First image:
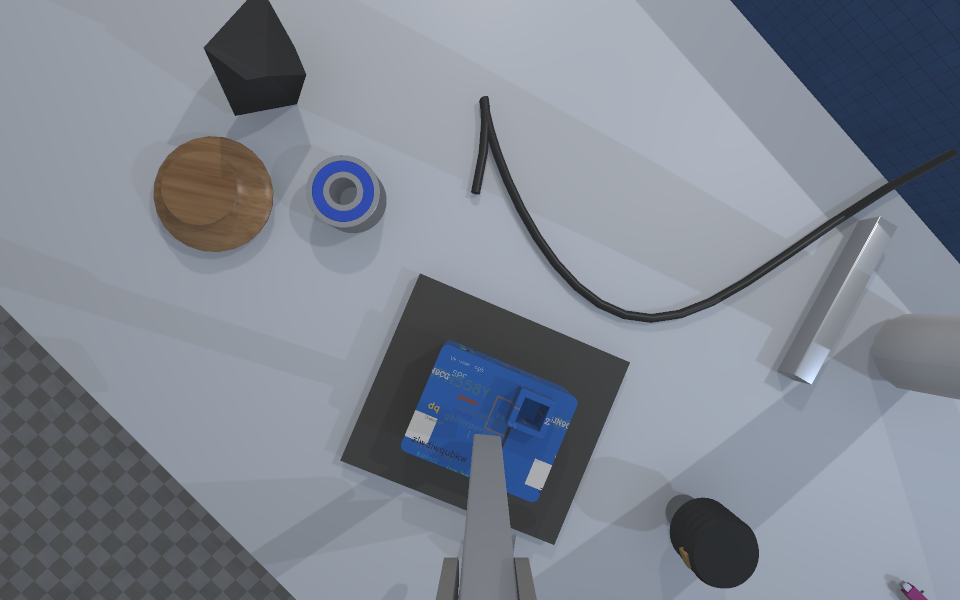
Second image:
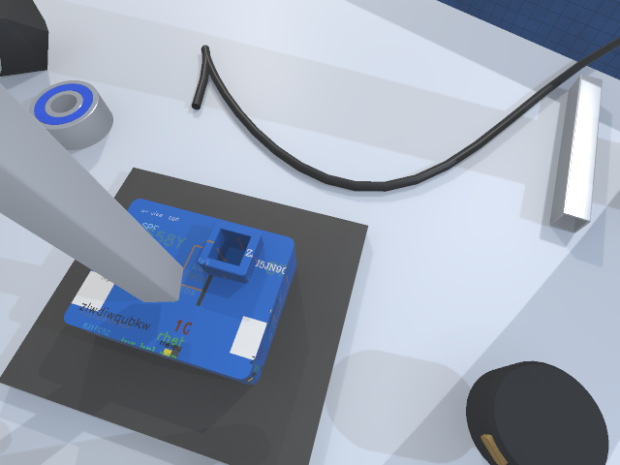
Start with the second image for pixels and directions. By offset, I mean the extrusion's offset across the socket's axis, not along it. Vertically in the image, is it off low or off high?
Low

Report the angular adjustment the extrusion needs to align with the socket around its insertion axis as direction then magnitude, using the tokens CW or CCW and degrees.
CW 17

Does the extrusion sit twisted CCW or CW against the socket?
It sits twisted 17° CCW.

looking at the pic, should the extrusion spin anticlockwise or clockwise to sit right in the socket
clockwise

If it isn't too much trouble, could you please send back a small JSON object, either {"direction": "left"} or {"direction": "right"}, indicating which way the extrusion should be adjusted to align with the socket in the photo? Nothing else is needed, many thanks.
{"direction": "right"}

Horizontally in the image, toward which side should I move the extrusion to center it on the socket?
The right.

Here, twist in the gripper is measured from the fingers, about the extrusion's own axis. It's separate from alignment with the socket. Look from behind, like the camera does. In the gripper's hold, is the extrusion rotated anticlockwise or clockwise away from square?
It's rotated clockwise by 5 degrees.

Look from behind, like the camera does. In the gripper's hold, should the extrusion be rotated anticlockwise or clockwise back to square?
It should be rotated anticlockwise by 5 degrees.

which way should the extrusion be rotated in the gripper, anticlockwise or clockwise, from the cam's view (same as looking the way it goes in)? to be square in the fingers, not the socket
anticlockwise

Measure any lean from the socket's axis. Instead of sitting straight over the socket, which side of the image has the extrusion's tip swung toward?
Right

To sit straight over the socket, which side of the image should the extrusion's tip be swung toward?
Left

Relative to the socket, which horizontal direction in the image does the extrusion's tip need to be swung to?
Left
